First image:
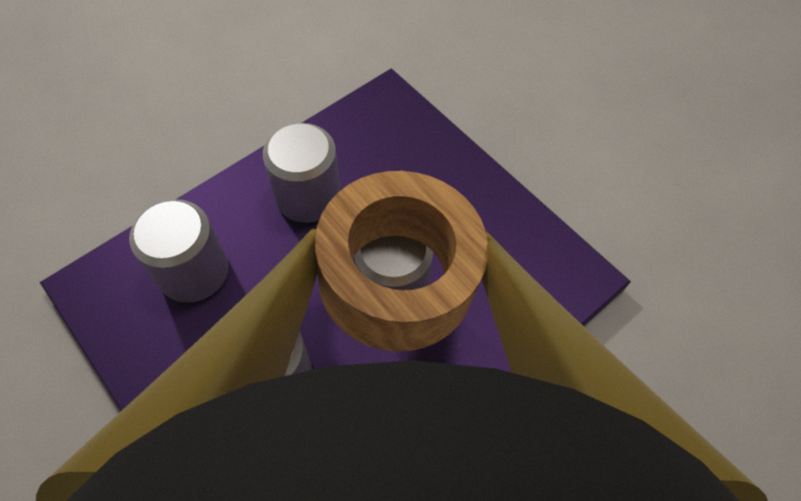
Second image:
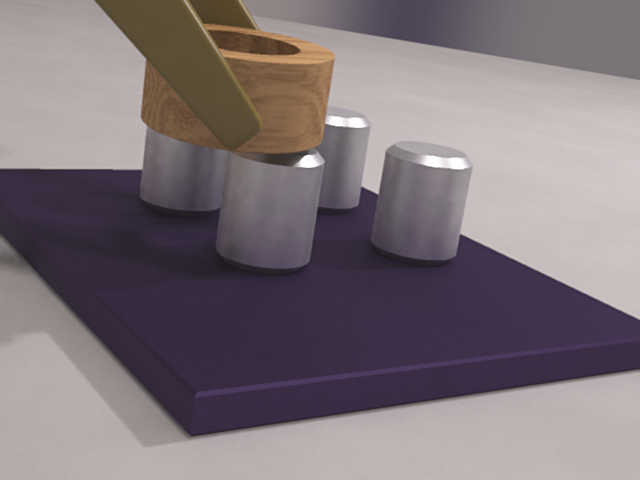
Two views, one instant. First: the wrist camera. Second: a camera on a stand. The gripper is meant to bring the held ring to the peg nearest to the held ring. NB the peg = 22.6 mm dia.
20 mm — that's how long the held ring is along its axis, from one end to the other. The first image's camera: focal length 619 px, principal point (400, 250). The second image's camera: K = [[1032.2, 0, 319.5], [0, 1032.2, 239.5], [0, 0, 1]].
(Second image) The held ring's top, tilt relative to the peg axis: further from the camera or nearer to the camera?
nearer
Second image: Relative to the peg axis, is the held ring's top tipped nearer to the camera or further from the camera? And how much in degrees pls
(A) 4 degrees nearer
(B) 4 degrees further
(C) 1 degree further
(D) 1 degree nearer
A
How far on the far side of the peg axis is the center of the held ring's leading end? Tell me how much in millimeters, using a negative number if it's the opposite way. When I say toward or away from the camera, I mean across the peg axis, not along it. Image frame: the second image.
1.0
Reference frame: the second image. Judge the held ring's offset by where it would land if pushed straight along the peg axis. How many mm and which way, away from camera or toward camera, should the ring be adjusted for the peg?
1.0 mm toward the camera.
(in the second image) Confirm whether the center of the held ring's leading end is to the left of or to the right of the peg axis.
left
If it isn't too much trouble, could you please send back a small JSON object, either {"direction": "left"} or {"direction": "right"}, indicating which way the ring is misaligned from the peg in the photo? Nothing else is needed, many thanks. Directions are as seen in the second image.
{"direction": "left"}
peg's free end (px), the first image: (393, 247)
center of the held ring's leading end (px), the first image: (396, 277)
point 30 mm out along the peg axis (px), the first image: (394, 186)
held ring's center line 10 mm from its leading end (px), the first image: (399, 260)
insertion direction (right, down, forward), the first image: [-0.02, 0.48, 0.88]
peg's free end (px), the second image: (277, 146)
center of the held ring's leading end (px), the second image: (232, 127)
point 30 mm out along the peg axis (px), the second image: (295, 14)
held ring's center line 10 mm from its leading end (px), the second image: (237, 84)
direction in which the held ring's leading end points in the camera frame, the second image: [-0.15, 0.93, 0.33]
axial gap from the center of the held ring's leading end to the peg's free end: 2.8 mm
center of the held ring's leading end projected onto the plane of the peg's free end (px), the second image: (230, 138)
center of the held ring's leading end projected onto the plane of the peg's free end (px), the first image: (396, 282)
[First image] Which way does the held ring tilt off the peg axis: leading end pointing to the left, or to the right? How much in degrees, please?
4 degrees left
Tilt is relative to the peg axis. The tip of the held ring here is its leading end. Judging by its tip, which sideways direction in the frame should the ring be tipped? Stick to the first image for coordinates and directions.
Right
